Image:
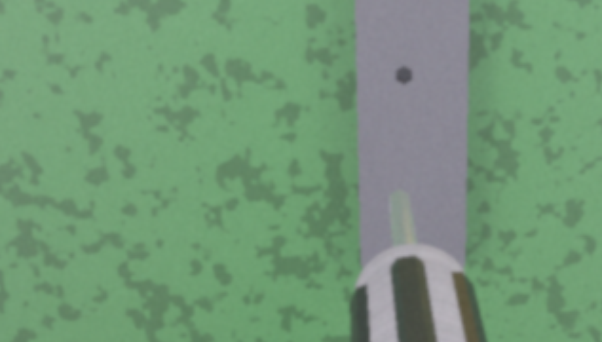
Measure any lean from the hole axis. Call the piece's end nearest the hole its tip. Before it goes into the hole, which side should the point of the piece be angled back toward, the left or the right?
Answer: It should be angled back toward the right.
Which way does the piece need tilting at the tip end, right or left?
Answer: Right
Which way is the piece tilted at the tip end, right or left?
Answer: Left
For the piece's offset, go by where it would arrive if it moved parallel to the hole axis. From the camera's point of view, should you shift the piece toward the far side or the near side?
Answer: The near side
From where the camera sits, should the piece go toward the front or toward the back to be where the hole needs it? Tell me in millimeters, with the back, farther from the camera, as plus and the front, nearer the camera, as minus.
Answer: -2.7 mm
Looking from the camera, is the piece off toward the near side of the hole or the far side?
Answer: Far side
